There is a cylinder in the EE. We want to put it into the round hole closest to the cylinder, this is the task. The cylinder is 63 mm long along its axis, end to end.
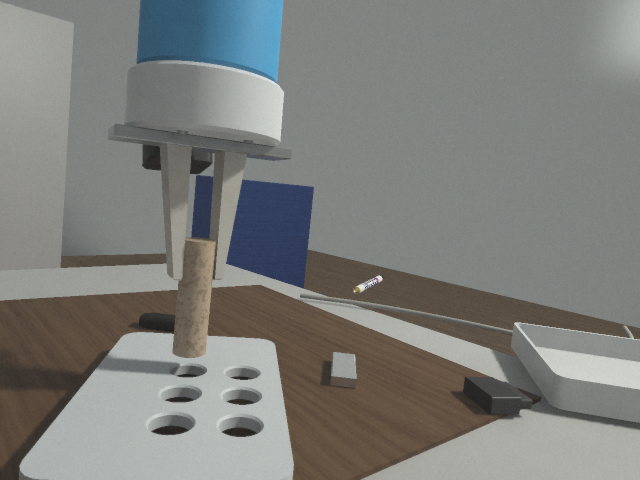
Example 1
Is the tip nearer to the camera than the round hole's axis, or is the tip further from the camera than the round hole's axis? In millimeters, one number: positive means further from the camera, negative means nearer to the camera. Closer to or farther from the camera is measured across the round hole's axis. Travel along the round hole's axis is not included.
+0.4

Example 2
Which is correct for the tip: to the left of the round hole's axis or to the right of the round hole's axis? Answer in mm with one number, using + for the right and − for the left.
-0.1

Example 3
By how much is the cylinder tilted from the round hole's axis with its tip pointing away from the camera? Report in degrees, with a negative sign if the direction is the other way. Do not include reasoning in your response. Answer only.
+0.3
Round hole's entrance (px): (187, 369)
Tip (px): (189, 352)
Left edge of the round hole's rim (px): (170, 369)
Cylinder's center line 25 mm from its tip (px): (193, 308)
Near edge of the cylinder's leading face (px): (188, 358)
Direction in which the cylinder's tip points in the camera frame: [-0.11, 0.99, 0.09]
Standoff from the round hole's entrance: 10.1 mm
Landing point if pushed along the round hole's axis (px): (187, 369)
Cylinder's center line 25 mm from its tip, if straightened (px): (192, 307)
